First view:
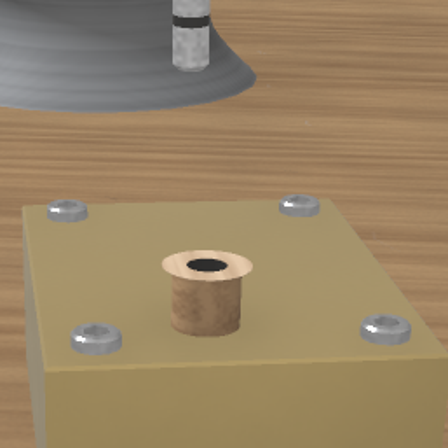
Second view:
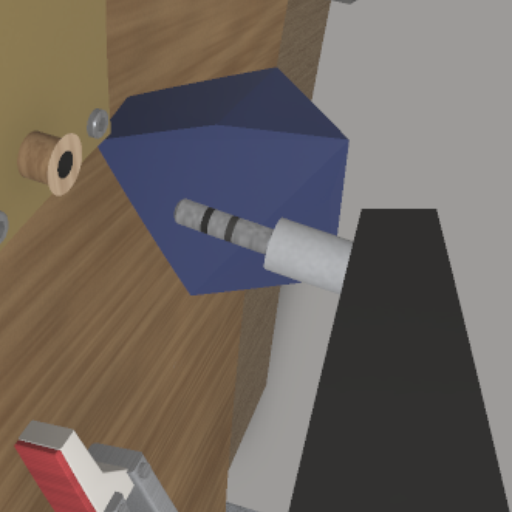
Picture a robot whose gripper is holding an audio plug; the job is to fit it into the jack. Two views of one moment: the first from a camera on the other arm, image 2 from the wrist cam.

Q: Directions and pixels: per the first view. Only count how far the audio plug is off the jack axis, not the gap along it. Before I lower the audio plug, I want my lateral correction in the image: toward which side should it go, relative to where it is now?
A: The right.
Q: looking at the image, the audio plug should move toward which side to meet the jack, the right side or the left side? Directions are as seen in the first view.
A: the right side
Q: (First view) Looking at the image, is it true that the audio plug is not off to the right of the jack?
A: Yes
